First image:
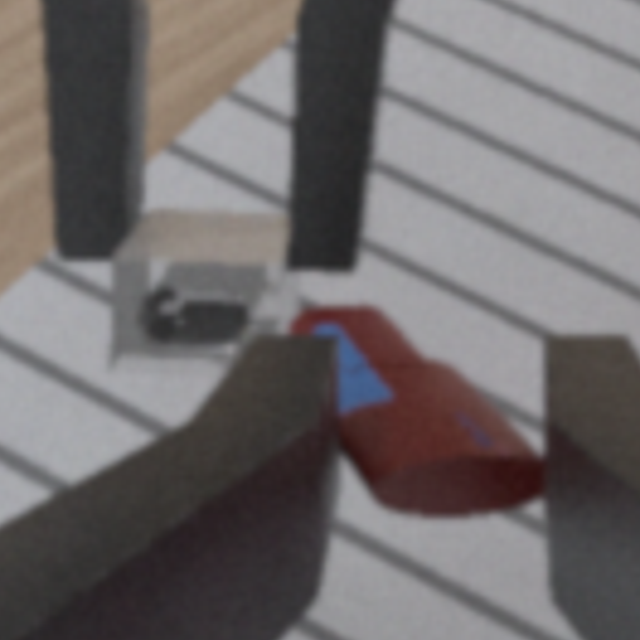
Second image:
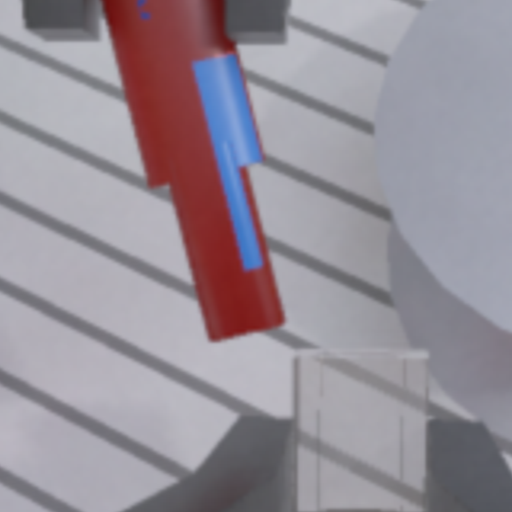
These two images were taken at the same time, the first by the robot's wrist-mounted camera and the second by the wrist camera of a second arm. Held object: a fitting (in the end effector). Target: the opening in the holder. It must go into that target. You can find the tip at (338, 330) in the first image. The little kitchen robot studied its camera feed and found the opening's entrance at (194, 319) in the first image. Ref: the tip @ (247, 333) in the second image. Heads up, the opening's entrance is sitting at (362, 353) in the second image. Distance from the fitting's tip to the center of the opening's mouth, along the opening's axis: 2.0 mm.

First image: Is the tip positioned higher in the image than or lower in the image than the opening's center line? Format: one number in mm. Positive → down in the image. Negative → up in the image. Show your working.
Tip at (338, 330), opening at (194, 319)
Gap along the axis ≈ 2.0 mm
Pushed straight in, it lands at (339, 325)
Its miss has a component of 6.0 px down in the image
Scale that way ≈ 10.9 px/mm
Offset = 6.0 / 10.9 = 0.6 mm
Final answer: 0.6

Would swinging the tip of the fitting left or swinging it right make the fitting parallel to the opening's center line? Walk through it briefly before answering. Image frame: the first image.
Tip at (338, 330)
30 mm back along its center line: (413, 422)
If it were straight, that would be at (312, 423)
The difference has a component of 100.8 px right
At about 13.18 px/mm, that's 100.8 / 13.18 = 7.6 mm
Its tail end leans asin(7.6 / 30) = 15° that way, so its tip points left
Final answer: Right

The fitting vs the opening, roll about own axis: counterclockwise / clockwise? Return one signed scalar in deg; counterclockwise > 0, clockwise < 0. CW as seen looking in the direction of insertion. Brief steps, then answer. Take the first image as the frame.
Across its tip, its midline runs from (290, 333) to (385, 327)
Matched to the opening, that would run from (290, 331) to (385, 329)
So it's rolled about 3° counterclockwise
Final answer: 3

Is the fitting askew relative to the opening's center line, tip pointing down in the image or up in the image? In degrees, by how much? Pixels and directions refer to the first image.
0°
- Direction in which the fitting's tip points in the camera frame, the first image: [-0.25, -0.20, 0.95]
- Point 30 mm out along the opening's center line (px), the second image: (366, 86)
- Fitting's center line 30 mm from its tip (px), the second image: (181, 73)
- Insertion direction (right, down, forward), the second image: [-0.01, 1.00, 0.09]
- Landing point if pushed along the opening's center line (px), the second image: (247, 351)

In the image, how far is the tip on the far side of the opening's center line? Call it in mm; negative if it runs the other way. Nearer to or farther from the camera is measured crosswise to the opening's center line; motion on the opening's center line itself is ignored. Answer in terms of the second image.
0.7

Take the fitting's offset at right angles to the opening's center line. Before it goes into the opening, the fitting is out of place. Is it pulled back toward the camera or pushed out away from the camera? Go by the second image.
Pushed out
